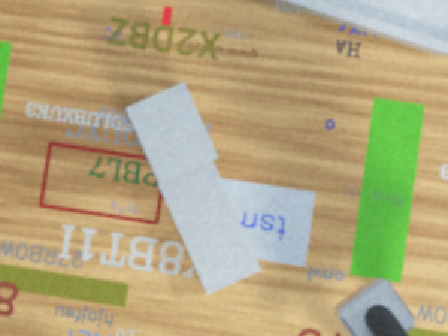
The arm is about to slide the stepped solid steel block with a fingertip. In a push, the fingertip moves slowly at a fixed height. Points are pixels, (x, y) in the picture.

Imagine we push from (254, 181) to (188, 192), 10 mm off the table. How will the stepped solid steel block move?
It slides, and turns clockwise by about 30° (seen from above).
